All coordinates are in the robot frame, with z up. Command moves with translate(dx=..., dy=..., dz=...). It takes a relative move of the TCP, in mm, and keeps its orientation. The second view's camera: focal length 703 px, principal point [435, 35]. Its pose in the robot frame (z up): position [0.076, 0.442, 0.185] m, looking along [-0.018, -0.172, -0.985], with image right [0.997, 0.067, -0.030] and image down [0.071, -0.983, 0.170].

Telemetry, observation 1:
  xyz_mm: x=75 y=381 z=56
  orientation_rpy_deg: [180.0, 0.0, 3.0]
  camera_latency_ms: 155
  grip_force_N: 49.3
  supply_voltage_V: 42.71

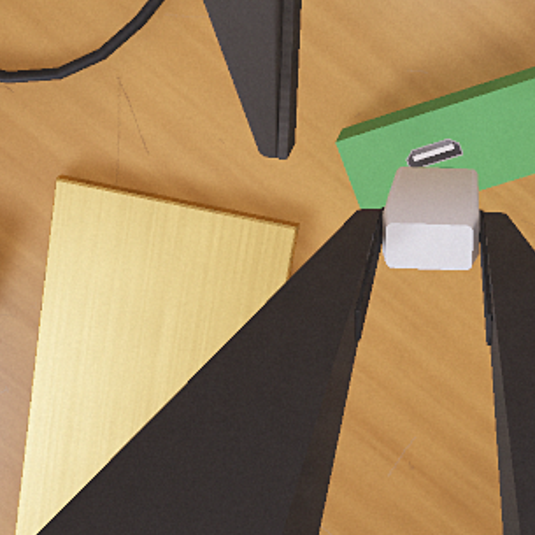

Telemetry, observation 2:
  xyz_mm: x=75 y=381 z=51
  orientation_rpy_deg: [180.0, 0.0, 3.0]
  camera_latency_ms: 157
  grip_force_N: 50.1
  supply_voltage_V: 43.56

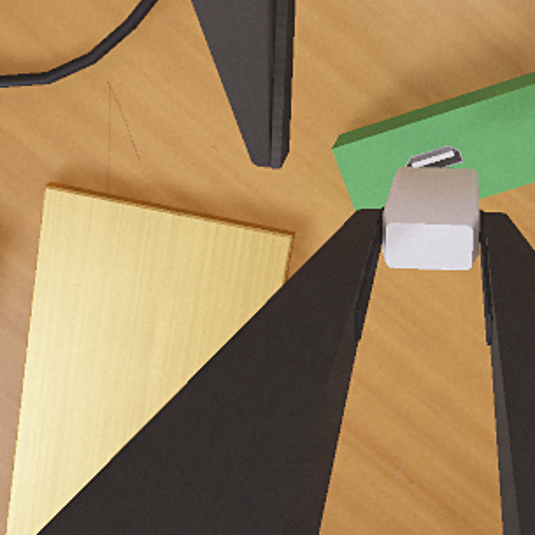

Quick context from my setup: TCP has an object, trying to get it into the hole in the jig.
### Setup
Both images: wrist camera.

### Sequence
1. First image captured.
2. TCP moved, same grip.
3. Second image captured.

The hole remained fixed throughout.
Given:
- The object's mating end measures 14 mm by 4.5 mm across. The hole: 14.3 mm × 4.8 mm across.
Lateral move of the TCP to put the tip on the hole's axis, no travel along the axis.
translate(dx=-2, dy=1, dz=0)
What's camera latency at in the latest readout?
157 ms
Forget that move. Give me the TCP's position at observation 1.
x=75 y=381 z=56
